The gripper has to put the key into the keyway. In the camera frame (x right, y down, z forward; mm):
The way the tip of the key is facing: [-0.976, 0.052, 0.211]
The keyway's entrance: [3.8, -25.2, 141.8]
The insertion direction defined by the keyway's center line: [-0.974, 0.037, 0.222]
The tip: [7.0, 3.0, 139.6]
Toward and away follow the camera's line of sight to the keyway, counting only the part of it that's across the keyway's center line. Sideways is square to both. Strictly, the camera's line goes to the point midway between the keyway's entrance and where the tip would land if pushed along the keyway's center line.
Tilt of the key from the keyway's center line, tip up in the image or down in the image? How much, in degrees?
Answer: down, 0.8°
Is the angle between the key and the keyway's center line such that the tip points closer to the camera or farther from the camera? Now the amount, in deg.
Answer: closer, 0.7°
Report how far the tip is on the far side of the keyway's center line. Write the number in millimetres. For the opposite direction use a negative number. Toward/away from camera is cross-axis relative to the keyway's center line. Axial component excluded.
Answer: -3.8
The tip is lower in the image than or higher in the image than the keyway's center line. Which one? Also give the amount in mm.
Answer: lower, 28.0 mm
